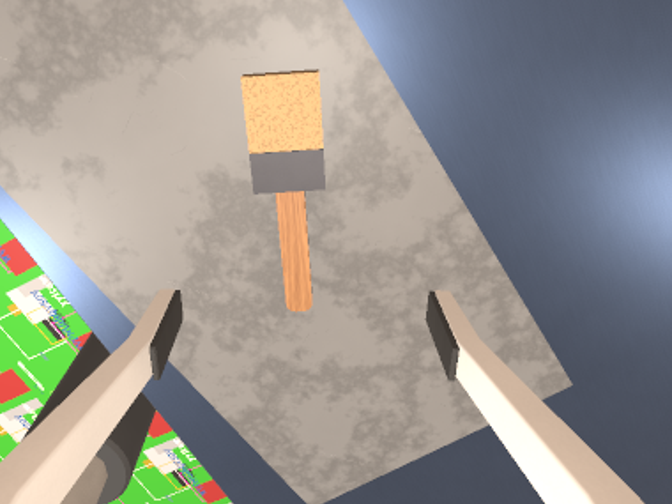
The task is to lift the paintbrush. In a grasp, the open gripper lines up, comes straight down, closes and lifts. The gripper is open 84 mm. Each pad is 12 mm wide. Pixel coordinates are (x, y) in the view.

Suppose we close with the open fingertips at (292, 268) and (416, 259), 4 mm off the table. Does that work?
No
